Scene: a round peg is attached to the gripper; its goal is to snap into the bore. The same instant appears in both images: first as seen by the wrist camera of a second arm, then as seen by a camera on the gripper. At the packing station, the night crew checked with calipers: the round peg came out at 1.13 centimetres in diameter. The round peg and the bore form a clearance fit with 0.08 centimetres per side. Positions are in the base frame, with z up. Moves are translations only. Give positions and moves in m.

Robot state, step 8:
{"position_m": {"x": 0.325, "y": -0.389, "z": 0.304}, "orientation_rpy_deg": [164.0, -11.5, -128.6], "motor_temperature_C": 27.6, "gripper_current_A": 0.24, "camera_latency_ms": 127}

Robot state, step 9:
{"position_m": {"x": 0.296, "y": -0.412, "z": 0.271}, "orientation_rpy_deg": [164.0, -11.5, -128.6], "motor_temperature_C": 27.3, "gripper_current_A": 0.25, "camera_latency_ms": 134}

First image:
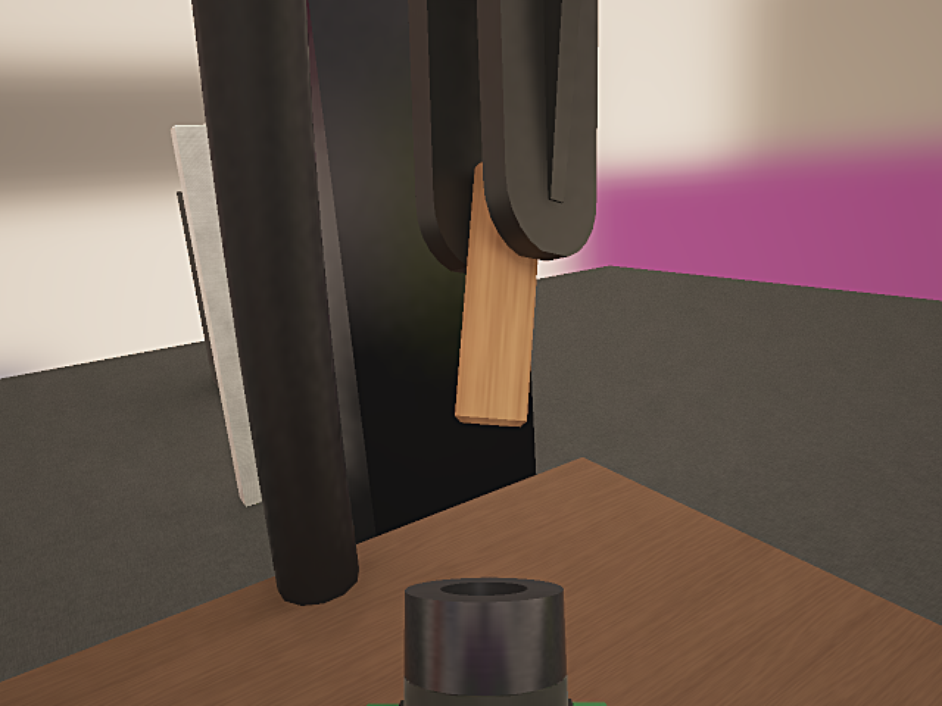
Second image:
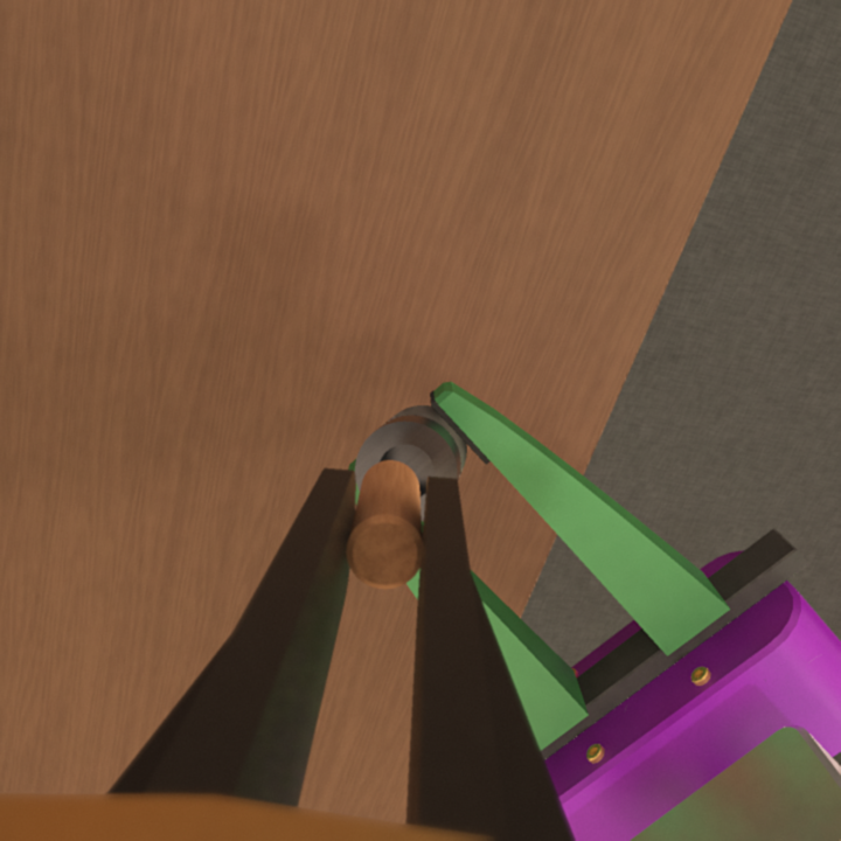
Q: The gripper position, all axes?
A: {"x": 0.296, "y": -0.412, "z": 0.271}
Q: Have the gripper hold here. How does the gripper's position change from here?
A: {"x": 0.000, "y": 0.000, "z": 0.000}
